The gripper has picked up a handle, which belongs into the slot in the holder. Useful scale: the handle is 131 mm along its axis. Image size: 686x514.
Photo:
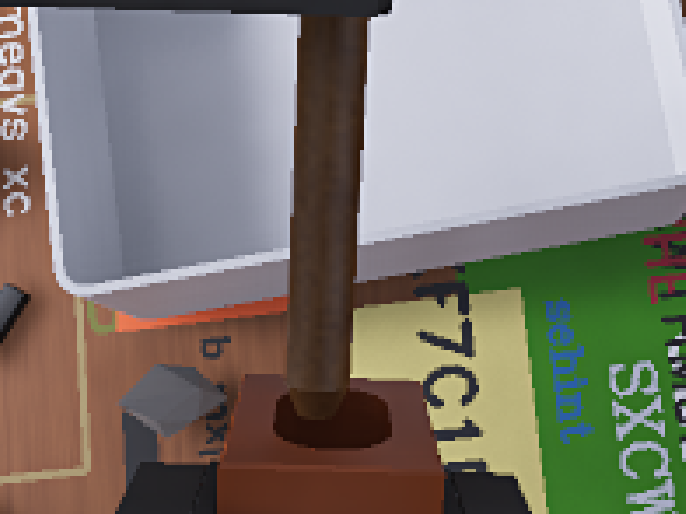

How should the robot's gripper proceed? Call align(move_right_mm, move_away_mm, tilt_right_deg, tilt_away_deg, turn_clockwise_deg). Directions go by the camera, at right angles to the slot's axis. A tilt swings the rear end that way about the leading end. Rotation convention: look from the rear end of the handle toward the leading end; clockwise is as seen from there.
align(1.9, 2.0, 0, 0, 0)
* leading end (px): (316, 405)
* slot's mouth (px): (333, 416)
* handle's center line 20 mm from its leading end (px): (325, 224)
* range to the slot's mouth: 11.9 cm
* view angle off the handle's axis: 71.3°
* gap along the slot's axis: 1.8 mm
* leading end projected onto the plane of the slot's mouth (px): (315, 421)
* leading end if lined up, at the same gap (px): (333, 400)
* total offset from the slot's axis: 2.7 mm
